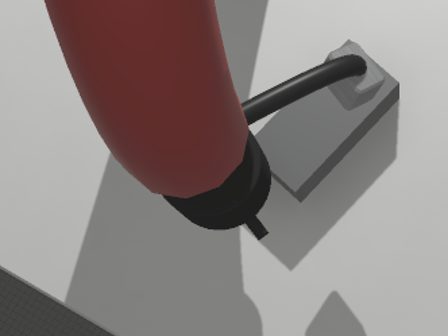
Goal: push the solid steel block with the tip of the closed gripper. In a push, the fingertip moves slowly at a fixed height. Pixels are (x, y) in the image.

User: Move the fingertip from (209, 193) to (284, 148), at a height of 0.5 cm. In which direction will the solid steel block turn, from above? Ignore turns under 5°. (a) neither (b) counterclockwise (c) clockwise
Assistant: a

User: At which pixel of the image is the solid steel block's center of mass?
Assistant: (324, 121)

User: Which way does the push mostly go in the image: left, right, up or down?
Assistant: right
